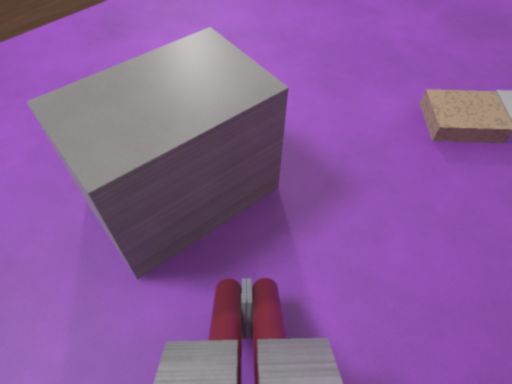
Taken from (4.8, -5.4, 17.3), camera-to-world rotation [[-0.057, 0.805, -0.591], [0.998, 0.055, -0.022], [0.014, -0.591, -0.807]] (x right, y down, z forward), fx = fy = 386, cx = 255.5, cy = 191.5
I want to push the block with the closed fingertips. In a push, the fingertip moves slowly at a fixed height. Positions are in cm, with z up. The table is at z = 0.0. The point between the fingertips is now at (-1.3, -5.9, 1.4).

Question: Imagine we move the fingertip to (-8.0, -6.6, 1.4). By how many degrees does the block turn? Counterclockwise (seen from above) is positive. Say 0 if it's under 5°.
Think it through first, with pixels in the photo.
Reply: The push goes from (246, 295) to (243, 174).
In the photo, it goes mostly up.
The center of mass is at (174, 152). Projected to the push's height, it's at (180, 179).
The push's line passes right of the center of mass.
Pushing up, right of the center of mass, turns it counterclockwise.
Answer: 23

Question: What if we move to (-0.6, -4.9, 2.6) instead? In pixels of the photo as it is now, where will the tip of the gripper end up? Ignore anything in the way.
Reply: (271, 303)

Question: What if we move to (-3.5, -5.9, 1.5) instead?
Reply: (250, 249)
